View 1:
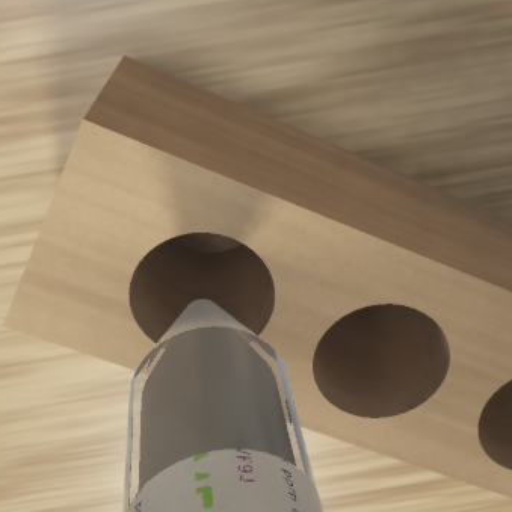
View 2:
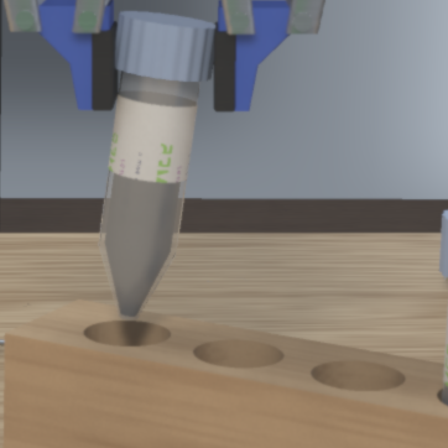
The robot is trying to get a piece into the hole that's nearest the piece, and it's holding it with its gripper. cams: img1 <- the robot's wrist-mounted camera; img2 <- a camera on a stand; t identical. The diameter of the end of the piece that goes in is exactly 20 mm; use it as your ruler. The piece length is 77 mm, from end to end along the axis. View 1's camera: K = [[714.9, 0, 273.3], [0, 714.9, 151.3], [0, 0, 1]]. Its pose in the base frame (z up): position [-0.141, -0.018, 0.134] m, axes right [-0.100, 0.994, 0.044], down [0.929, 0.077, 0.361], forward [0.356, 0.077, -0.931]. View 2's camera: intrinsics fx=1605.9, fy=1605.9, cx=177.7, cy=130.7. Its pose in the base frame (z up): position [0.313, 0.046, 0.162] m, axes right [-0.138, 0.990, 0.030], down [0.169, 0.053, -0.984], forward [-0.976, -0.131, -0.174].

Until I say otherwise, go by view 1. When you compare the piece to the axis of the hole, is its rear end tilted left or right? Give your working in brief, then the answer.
Tip at [201, 313]
30 mm back along its center line: [217, 466]
If it were straight, that would be at [188, 468]
The difference has a component of 28.8 px right
At about 9.07 px/mm, that's 28.8 / 9.07 = 3.2 mm
Its rear end leans asin(3.2 / 30) = 6° that way, so its tip points left
Final answer: Right
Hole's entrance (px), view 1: [202, 297]
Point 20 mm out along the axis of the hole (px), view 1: [194, 382]
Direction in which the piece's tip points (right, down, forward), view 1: [-0.15, -0.36, 0.92]
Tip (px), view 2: [128, 317]
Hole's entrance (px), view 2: [127, 333]
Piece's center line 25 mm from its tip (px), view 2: [140, 223]
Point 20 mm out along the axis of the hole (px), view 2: [129, 257]
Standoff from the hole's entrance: 4.3 mm
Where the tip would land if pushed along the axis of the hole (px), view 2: [127, 333]
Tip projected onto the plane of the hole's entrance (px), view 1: [203, 297]
